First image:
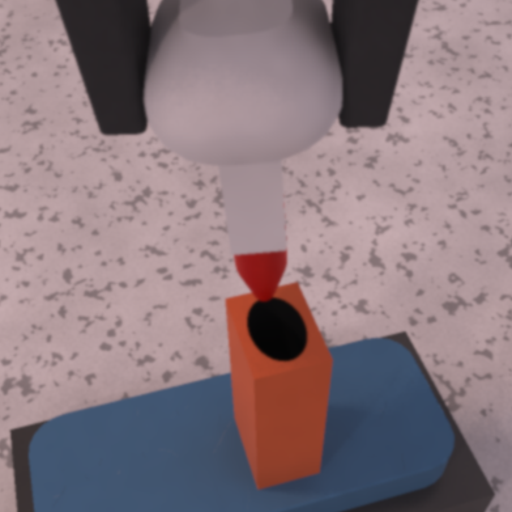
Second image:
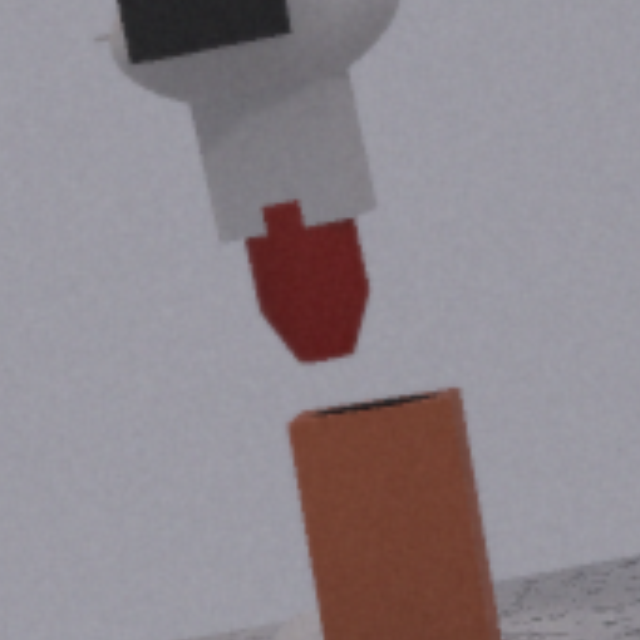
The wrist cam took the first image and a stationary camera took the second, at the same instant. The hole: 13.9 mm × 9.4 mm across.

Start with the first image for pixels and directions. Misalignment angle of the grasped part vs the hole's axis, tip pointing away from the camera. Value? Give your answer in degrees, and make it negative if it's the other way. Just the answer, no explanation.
-1
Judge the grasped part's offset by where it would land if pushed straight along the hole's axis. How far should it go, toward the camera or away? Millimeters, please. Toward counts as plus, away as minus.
+3.7 mm
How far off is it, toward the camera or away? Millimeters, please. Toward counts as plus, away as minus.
-3.7 mm
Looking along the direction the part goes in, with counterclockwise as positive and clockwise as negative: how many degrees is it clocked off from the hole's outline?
-14°
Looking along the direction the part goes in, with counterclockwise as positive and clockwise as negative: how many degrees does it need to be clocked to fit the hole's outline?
14°
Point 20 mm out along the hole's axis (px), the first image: [277, 236]
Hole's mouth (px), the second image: [374, 405]
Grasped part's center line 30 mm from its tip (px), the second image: [268, 85]
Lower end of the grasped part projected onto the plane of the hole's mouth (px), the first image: [264, 310]
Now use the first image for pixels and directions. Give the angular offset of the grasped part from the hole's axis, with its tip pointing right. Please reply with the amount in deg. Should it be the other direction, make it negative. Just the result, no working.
3
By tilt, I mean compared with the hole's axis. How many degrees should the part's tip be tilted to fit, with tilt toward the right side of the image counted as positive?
-3°
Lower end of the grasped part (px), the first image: [263, 286]
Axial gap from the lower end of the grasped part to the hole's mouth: 5.9 mm
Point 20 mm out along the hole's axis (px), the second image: [343, 222]
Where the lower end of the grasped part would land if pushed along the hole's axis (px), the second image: [335, 411]
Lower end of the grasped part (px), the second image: [326, 358]
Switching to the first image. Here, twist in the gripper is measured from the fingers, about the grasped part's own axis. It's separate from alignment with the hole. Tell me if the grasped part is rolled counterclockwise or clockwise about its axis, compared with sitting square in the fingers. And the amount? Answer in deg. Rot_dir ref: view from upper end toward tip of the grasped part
Counterclockwise, 1°
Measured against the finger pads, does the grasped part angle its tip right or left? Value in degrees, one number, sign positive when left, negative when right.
-3
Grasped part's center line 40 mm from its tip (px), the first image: [239, 42]
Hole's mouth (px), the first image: [276, 328]
